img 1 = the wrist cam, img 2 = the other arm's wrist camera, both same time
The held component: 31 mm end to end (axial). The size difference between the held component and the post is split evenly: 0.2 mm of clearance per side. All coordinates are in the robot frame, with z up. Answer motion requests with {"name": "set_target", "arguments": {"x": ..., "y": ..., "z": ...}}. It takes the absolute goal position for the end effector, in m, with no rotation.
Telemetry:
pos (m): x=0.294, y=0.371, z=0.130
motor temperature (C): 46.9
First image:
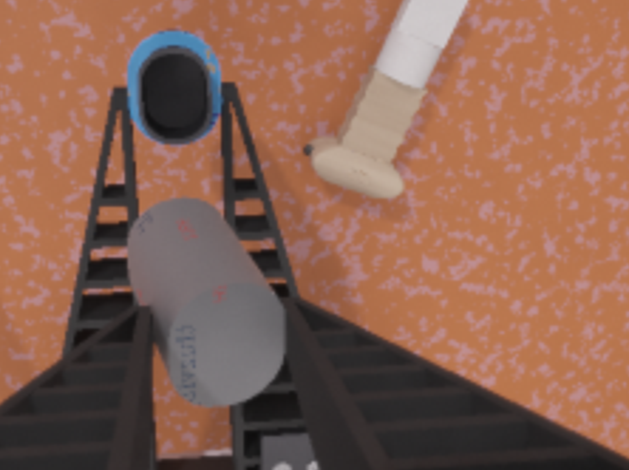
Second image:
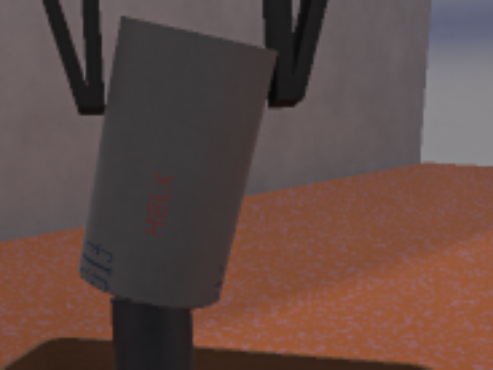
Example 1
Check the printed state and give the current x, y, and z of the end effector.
x=0.294, y=0.371, z=0.130
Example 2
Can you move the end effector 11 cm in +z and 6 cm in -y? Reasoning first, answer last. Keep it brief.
Now at x=0.294, y=0.371, z=0.130
Move by x=0.000, y=-0.060, z=0.110
x: 0.294 + 0.000 = 0.294
y: 0.371 - 0.060 = 0.311
z: 0.130 + 0.110 = 0.240
Final answer: {"name": "set_target", "arguments": {"x": 0.294, "y": 0.311, "z": 0.240}}
